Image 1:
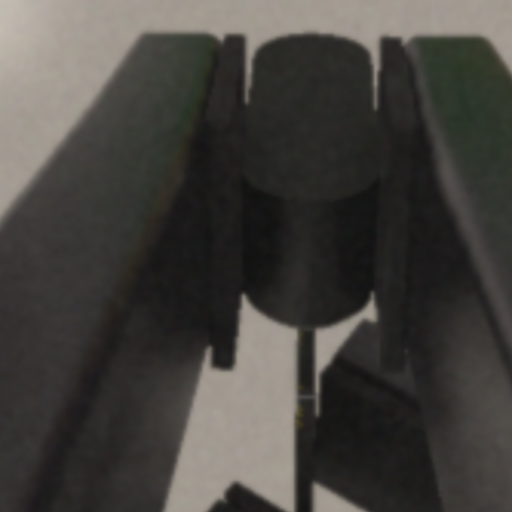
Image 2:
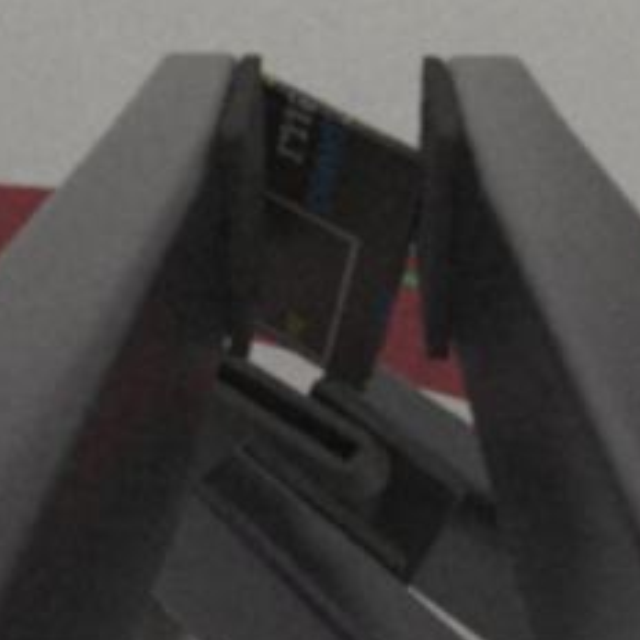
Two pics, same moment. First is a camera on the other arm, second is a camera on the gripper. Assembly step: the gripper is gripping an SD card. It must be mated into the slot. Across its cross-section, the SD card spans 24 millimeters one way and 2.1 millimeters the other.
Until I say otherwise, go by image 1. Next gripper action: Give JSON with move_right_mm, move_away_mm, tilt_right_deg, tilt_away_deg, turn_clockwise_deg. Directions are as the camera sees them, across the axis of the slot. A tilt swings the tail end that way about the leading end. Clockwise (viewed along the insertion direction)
{"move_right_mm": 0.0, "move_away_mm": 0.0, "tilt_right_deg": 0, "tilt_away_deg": 0, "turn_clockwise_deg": 0}
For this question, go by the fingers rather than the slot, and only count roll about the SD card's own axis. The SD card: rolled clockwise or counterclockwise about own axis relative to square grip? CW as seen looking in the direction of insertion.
clockwise
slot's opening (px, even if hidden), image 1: (308,241)
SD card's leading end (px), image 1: (306,314)
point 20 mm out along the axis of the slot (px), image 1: (305,387)
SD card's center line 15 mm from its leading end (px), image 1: (305,418)
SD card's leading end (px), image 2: (284,342)
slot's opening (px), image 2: (271,400)
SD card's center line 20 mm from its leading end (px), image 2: (315,206)
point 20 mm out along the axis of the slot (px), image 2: (300,274)
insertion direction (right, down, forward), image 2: [-0.19, 0.81, 0.55]
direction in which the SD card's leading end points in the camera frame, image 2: [-0.19, 0.81, 0.55]
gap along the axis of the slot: 1.0 cm
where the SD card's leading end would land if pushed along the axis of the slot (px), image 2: (271,400)
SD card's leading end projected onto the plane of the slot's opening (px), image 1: (308,241)
